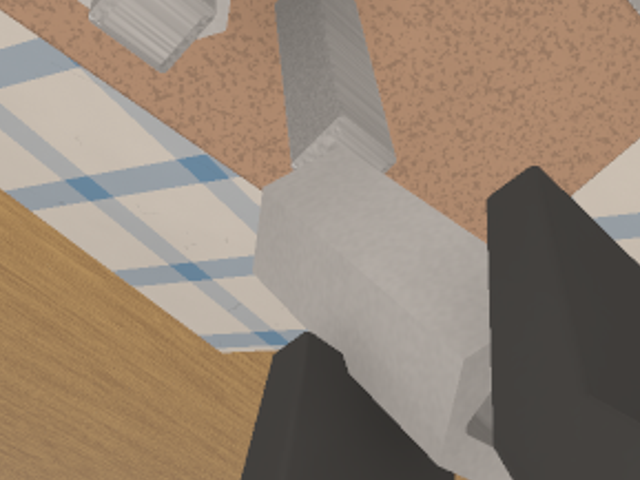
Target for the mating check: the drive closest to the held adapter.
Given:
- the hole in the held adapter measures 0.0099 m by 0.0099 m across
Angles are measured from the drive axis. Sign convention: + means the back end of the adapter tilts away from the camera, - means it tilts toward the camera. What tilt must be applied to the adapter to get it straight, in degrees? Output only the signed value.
+8

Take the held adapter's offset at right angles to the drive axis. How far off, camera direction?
1.3 mm too close to the camera.

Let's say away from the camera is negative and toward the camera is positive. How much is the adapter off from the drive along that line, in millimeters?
+1.3 mm

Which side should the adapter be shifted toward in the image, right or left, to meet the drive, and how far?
Right, 3.2 mm

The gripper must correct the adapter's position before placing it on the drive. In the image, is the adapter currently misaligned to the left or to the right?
To the left

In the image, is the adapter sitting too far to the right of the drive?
No

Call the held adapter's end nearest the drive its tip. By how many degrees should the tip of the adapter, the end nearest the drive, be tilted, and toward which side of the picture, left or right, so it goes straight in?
23° to the right
